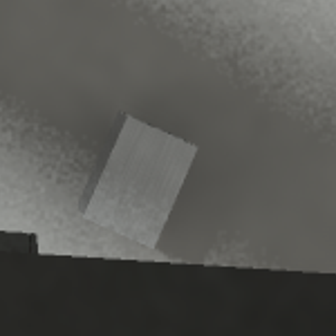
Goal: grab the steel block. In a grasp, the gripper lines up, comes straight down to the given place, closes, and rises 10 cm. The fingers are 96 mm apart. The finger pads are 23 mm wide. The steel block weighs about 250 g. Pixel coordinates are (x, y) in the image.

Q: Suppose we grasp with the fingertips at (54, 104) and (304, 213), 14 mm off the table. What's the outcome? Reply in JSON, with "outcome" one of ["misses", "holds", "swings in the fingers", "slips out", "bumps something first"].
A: {"outcome": "holds"}
